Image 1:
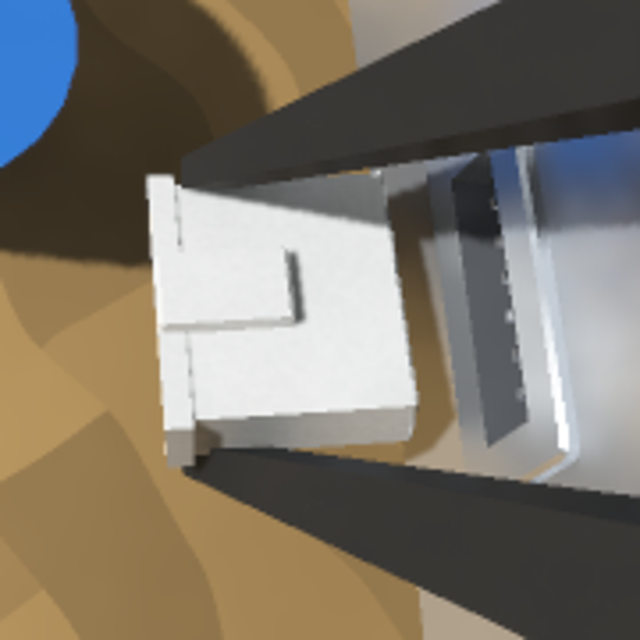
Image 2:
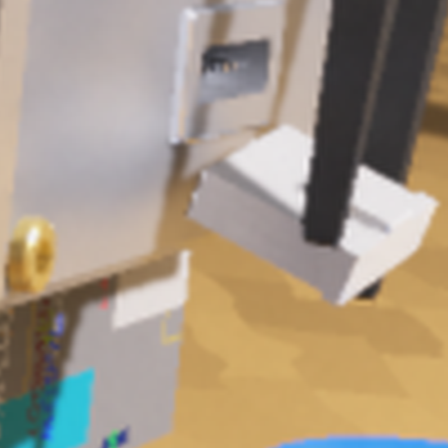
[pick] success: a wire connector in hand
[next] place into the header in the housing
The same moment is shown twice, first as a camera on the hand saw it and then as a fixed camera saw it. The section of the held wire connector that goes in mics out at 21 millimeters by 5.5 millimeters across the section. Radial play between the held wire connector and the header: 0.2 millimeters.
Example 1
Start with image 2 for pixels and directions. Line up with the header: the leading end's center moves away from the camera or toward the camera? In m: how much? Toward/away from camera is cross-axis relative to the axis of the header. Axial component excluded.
away, 0.0021 m
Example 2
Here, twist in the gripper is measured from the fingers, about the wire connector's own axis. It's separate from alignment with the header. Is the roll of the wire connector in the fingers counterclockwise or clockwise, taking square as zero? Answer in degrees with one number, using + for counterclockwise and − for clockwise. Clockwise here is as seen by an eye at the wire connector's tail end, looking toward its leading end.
+32
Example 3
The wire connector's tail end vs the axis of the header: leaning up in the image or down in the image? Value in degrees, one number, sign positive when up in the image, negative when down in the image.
-20
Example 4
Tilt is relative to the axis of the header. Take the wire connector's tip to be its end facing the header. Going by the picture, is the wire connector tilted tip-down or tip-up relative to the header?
tip-up
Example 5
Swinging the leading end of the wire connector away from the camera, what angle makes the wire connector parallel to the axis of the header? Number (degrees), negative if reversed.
+3
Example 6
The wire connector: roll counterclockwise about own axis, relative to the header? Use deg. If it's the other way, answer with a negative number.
+9
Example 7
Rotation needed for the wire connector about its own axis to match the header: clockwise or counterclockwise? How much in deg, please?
clockwise, 9°
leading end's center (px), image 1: (397, 303)
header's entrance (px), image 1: (488, 294)
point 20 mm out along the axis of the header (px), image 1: (232, 271)
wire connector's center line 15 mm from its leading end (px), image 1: (203, 315)
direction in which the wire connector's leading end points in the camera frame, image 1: [1.00, -0.06, 0.03]
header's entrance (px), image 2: (236, 70)
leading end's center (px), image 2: (234, 168)
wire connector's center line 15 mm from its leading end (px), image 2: (358, 236)
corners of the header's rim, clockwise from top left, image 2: (203, 47), (272, 37), (266, 91), (197, 105)
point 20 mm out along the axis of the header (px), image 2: (419, 94)
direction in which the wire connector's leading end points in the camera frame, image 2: [-0.82, -0.46, 0.33]
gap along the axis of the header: 0.0021 m
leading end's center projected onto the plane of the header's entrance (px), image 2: (216, 165)
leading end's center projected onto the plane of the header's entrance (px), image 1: (421, 305)
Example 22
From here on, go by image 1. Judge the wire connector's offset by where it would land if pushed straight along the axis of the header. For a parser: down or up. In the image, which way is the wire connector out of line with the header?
down
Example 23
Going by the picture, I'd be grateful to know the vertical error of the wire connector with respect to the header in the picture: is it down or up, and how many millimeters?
Down, 1.3 mm
